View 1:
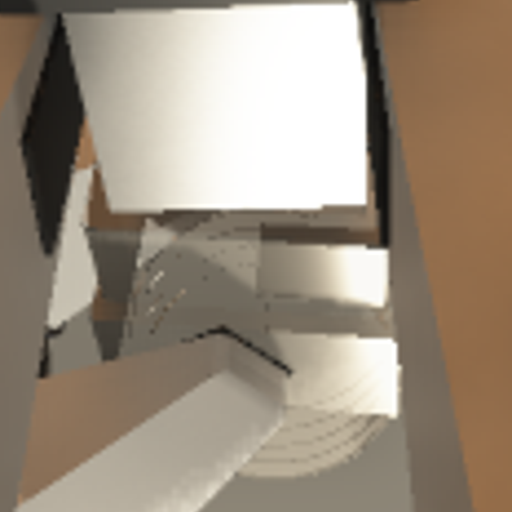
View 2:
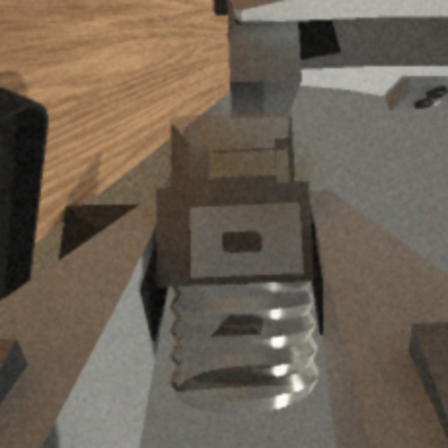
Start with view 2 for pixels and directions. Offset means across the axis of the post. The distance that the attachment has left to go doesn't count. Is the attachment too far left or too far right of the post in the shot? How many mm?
Left, 5.3 mm

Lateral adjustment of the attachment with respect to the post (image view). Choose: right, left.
Right
